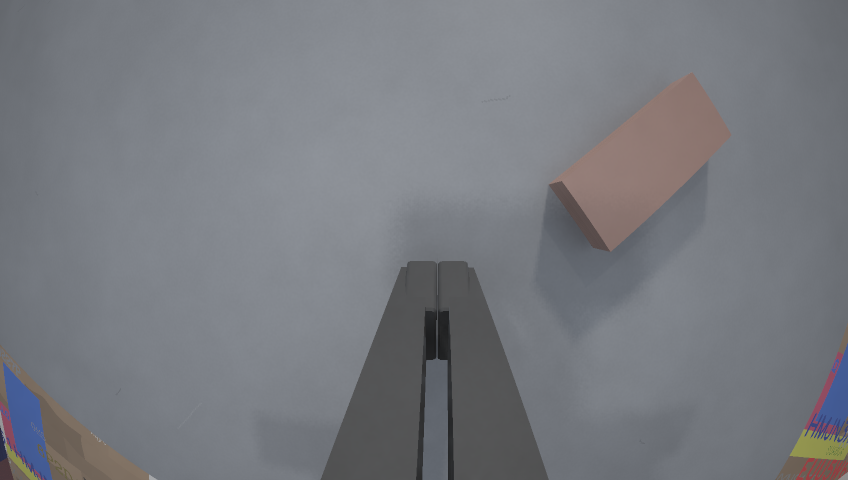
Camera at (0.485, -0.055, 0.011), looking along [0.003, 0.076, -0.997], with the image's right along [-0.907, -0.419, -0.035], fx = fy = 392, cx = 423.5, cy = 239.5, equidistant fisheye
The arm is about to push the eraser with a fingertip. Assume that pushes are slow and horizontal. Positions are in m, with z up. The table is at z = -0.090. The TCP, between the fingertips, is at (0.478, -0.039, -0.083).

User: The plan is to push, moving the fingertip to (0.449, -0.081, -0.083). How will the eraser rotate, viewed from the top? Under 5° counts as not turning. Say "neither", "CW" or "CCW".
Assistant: neither
